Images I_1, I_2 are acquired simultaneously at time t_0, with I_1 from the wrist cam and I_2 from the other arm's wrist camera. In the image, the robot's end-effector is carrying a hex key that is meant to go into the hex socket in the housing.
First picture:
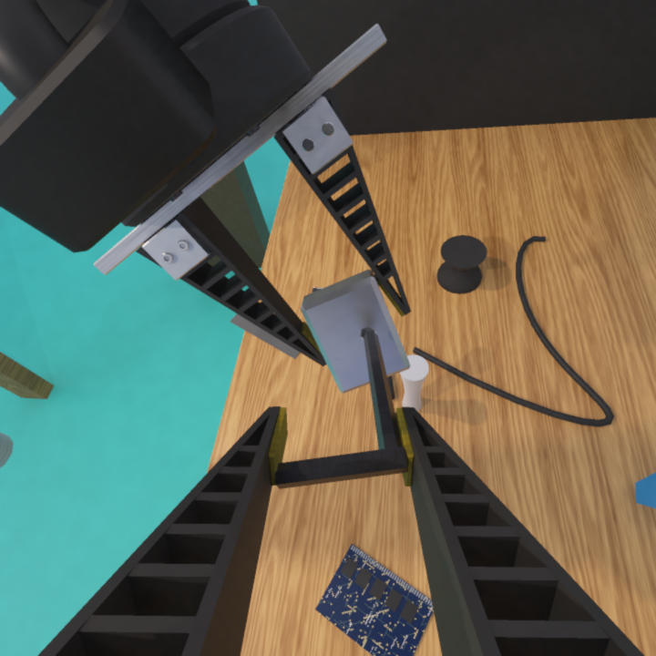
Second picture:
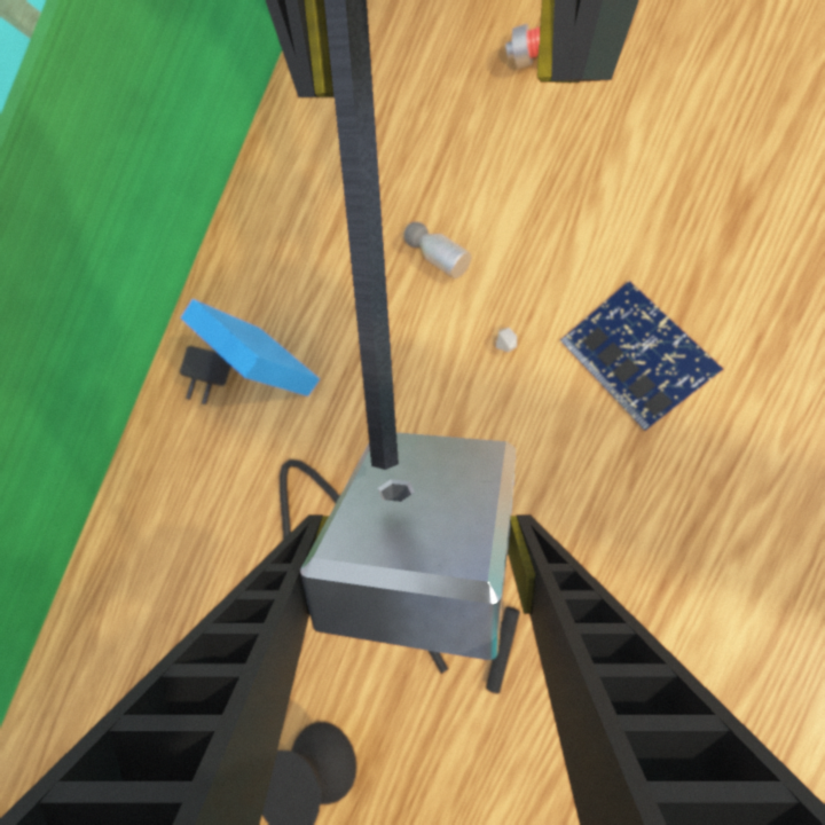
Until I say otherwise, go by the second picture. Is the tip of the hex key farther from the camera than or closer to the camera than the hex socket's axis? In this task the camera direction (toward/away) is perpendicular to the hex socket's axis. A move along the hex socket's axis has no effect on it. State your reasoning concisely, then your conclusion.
The second picture: tip at (385, 462), hex socket at (396, 490)
The first picture: tip at (370, 336), hex socket at (368, 334)
Let g be the gap along the axis, d the offset away from the second picture's camera, and s the offset to the right in the second picture
s ≈ -1.7 mm
In the second picture it looks 5.3 mm out along the axis: 0.79 g + 0.61 d + 0.01 s = 5.3
In the first picture it looks 1.1 mm out along the axis: 0.37 g + 0.8 d + 0.47 s = 1.1
Solving: g = 7.6 mm, d = -1.1 mm
Answer: Closer
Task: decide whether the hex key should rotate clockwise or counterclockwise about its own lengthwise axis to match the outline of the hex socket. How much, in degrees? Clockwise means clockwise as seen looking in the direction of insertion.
Counterclockwise, 14°
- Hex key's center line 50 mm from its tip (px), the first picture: (382, 400)
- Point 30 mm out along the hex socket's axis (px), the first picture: (373, 365)
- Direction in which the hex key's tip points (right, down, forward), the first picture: [0.02, -0.35, 0.93]
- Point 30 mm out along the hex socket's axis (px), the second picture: (385, 346)
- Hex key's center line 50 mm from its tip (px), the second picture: (359, 163)
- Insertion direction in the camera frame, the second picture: [0.04, 0.86, 0.50]
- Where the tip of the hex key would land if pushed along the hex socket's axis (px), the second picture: (387, 494)
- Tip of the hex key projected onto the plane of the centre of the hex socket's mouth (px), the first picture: (369, 330)
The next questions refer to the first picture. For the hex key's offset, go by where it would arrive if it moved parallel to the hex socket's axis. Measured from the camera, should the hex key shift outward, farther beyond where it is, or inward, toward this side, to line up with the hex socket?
Outward
